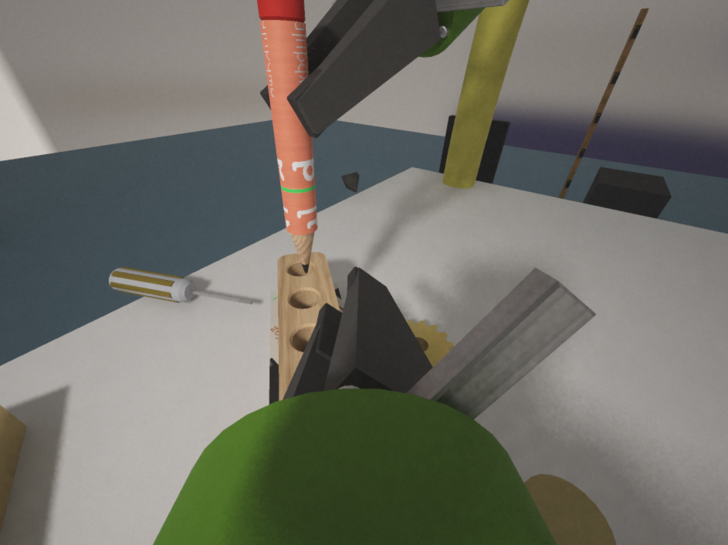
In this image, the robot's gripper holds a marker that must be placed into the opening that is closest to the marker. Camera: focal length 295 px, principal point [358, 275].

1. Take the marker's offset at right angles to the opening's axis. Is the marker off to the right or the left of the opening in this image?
The right

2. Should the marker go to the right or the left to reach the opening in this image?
The left

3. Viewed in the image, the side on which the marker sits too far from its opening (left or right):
Right

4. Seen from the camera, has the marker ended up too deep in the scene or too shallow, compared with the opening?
Too shallow
